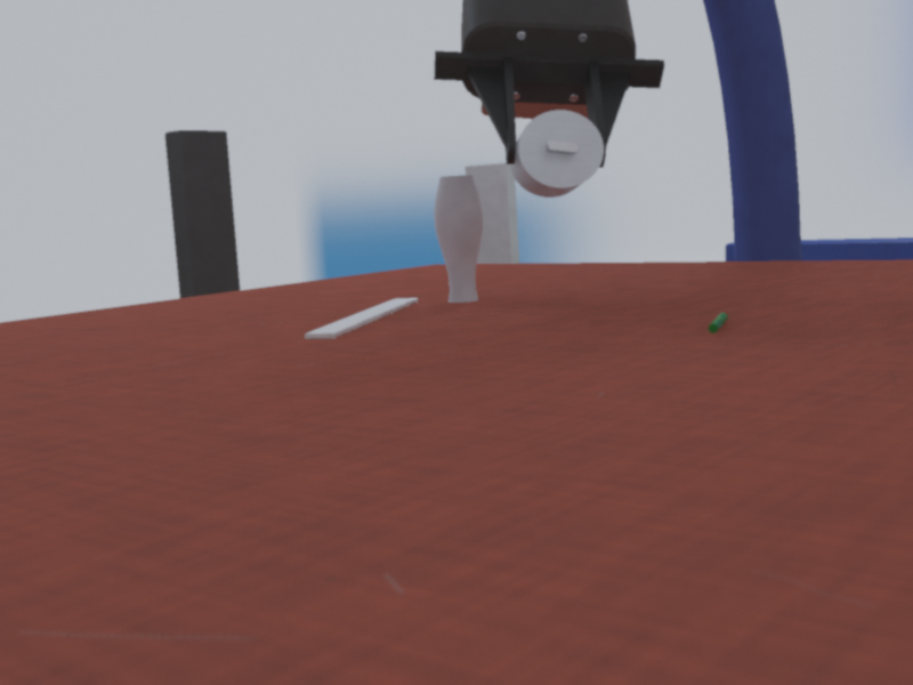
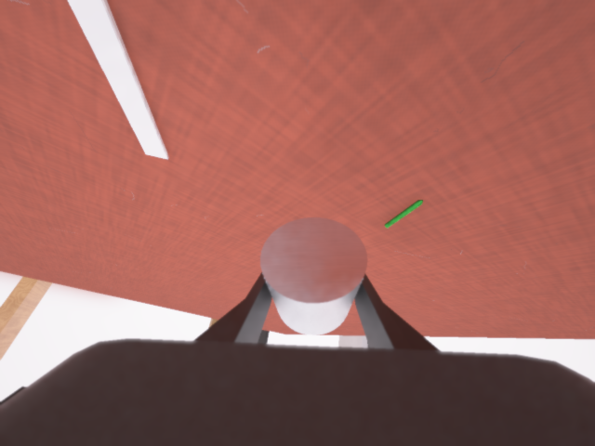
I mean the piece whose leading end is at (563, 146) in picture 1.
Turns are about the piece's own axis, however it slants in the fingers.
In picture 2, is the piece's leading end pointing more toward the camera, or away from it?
away

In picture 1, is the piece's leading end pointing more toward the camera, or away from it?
toward
